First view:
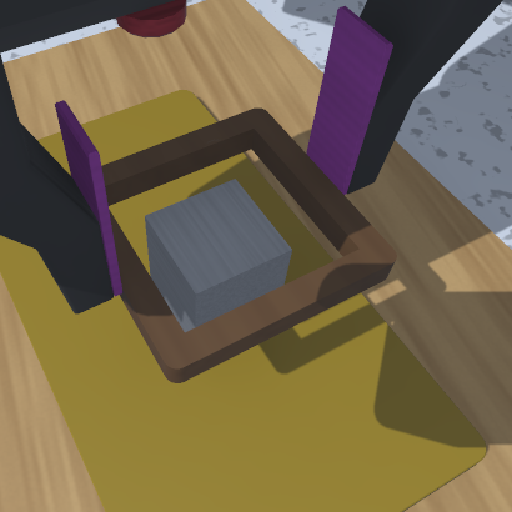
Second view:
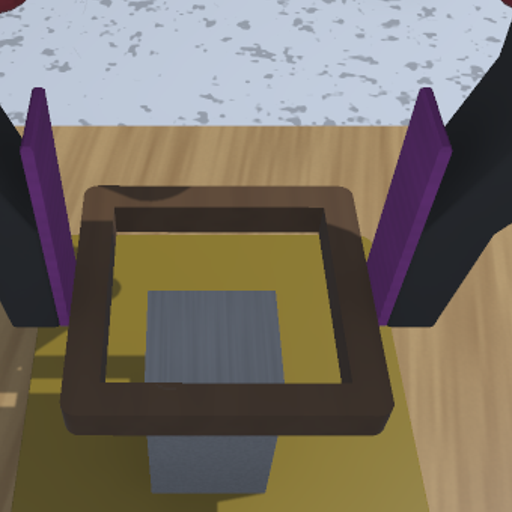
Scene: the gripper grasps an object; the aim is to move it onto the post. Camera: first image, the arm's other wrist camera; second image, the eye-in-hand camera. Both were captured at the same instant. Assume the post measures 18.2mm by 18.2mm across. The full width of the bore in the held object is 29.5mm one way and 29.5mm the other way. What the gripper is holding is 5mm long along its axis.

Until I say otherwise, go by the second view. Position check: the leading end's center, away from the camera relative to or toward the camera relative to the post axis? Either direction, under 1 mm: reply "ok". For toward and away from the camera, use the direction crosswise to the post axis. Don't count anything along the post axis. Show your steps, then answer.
The second view: leading end at (220, 311), post at (213, 341)
The first view: leading end at (222, 237), post at (216, 232)
Let g be the gap along the axis, d the offset away from the second view's camera, and s the offset to the right in the second view
s ≈ 0.7 mm
In the second view it looks 4.2 mm out along the axis: 0.59 g + 0.81 d - 0.01 s = 4.2
In the first view it looks -0.8 mm out along the axis: 0.62 g - 0.69 d - 0.37 s = -0.8
Solving: g = 2.7 mm, d = 3.2 mm
So: away
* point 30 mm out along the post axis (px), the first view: (225, 85)
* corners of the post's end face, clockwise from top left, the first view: (144, 215), (235, 178), (292, 249), (195, 294)
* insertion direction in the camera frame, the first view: [0.00, 0.57, 0.82]
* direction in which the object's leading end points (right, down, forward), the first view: [0.00, 0.57, 0.82]
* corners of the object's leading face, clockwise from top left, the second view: (88, 210), (344, 211), (387, 437), (63, 436)
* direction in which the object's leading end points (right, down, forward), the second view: [0.00, 0.58, 0.81]
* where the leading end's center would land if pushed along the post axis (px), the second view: (219, 323)
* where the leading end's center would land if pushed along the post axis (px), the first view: (221, 247)
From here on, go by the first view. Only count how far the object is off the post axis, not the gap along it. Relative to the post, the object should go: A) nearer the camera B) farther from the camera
B
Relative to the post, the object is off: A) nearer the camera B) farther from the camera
A
